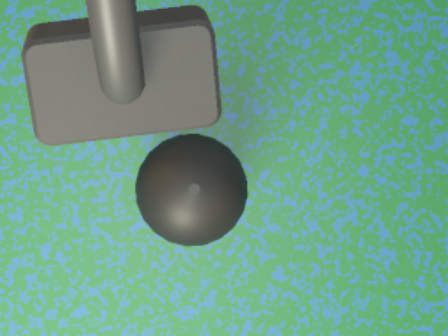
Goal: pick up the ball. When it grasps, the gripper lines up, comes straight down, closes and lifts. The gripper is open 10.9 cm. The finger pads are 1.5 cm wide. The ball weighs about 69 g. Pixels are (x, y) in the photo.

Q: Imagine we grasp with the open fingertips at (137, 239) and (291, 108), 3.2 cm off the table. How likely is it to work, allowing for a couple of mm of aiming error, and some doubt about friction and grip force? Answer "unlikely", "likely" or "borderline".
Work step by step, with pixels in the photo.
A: Way in: clear.
The fingers overlap it by 2.8 cm from their tips.
Width at the pads: 5.9 cm
Once gripped, the pads press on it about 10° from head-on.
Weight: about 69 g
Center of mass: (191, 189), 0.2 cm horizontally from the middle of where it's gripped
The pads can hold that.
Answer: likely
